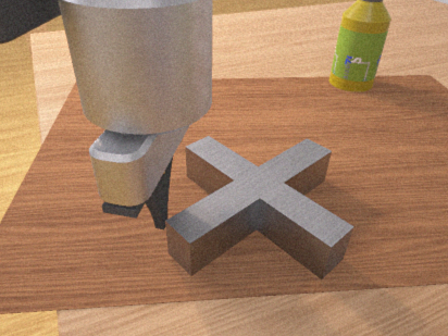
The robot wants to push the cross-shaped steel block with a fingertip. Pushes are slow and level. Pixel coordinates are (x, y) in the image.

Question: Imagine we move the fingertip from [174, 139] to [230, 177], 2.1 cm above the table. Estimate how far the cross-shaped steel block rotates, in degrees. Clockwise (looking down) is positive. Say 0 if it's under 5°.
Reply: 0
